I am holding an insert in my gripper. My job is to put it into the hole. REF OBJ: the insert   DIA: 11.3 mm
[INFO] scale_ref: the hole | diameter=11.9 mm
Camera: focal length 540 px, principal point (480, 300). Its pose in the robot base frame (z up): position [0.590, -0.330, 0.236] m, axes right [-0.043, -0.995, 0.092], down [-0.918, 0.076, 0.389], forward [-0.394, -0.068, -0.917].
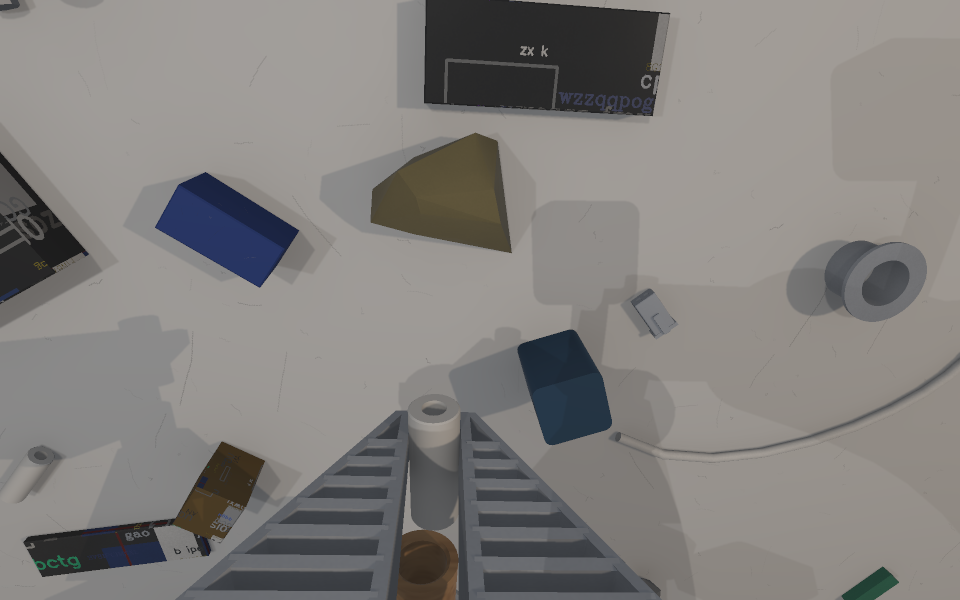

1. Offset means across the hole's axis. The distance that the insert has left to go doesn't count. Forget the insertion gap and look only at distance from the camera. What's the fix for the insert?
Move it toward the camera.

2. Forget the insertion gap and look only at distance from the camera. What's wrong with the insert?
Too far from the camera.

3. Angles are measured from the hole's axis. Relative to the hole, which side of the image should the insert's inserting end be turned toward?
Left

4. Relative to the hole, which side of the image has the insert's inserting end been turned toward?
Right

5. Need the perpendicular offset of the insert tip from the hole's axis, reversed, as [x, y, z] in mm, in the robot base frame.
[0.1, 2.8, 5.0]

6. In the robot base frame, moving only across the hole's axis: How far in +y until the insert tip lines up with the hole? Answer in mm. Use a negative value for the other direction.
2.8

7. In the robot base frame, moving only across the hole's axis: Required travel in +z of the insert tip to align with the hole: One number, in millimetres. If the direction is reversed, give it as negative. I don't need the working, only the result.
5.0

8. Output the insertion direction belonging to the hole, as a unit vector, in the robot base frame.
[-0.99, 0.11, -0.05]

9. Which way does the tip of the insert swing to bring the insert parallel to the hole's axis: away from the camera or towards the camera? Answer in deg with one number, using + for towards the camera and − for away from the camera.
-1

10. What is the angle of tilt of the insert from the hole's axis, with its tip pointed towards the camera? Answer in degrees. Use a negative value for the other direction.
1

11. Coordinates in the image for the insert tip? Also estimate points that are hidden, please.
(434, 511)

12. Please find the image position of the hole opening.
(422, 559)

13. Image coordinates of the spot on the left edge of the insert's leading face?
(410, 512)

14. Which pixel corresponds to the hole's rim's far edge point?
(423, 538)

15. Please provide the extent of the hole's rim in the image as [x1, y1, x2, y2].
[396, 538, 446, 581]

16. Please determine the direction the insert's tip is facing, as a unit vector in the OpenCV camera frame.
[-0.03, 0.91, 0.41]

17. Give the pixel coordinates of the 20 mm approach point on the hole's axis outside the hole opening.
(424, 495)

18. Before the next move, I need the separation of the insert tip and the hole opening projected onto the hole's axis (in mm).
9.8 mm

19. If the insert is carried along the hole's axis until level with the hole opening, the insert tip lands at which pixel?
(433, 541)
